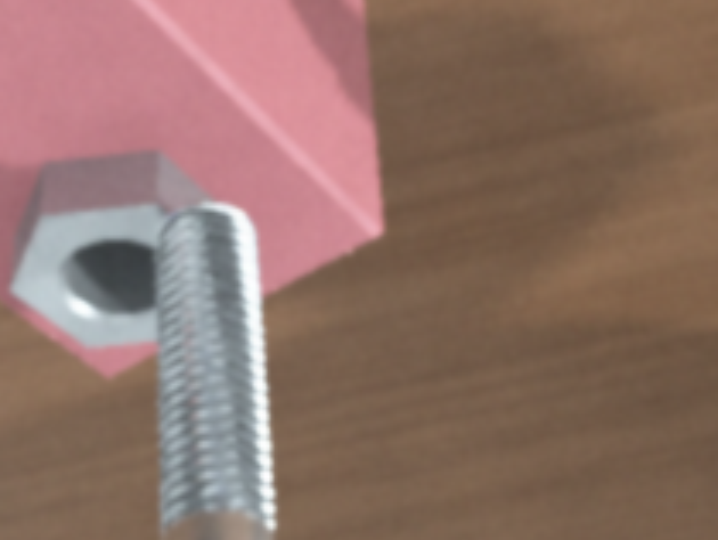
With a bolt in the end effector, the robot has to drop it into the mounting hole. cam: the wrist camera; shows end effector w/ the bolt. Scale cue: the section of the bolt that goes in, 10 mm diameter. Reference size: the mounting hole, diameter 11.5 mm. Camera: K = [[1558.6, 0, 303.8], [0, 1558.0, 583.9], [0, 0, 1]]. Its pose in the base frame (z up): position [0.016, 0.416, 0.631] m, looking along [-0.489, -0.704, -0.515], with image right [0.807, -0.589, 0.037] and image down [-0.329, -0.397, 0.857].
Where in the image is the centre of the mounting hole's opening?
[120, 282]
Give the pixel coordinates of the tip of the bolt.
[205, 233]
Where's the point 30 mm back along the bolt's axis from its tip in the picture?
[216, 497]
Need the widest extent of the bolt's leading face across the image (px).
99 px
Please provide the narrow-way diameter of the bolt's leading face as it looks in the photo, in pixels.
66 px
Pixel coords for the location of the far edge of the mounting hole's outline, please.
[120, 319]
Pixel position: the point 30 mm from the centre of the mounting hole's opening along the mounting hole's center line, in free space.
[112, 526]
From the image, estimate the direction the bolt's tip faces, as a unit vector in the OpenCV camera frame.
[-0.06, -0.88, 0.47]
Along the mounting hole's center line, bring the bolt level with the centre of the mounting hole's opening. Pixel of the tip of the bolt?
[205, 214]
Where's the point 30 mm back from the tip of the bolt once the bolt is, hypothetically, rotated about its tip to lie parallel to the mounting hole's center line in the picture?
[207, 488]
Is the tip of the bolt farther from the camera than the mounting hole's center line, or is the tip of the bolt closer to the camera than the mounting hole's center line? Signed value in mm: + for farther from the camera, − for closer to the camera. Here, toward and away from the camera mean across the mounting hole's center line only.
-10.3
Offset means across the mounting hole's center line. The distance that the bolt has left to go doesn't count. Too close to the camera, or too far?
Too close.
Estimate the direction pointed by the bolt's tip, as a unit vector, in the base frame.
[0.01, 0.06, -1.00]
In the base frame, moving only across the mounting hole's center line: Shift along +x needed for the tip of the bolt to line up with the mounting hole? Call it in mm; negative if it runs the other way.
-13.1
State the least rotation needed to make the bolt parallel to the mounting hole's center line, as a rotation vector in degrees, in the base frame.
[-3, 1, 0]
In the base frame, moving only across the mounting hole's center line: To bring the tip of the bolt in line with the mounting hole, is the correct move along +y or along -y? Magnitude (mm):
-y, 2.2 mm
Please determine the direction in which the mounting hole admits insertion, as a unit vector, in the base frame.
[0.00, 0.00, -1.00]
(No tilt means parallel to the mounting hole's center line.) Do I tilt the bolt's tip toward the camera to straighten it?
No.
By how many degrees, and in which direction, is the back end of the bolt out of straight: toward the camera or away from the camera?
3°, away from the camera
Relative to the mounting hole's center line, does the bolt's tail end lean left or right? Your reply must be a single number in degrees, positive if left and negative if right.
-2
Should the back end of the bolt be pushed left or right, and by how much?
Left, 2°
